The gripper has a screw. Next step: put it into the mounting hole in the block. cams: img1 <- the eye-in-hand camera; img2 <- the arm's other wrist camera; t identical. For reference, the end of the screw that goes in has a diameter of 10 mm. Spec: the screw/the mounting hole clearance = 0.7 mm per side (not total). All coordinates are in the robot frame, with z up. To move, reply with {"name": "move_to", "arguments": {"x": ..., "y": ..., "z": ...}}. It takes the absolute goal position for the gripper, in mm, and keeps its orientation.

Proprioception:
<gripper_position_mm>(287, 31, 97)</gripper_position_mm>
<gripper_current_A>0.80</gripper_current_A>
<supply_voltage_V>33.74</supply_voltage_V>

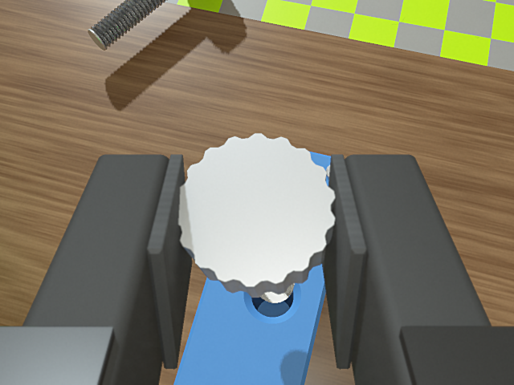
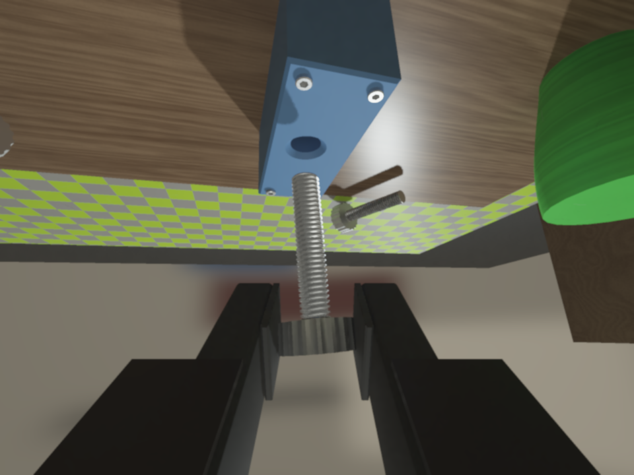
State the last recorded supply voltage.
33.74 V
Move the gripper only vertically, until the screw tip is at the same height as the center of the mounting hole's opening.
{"name": "move_to", "arguments": {"x": 287, "y": 31, "z": 85}}
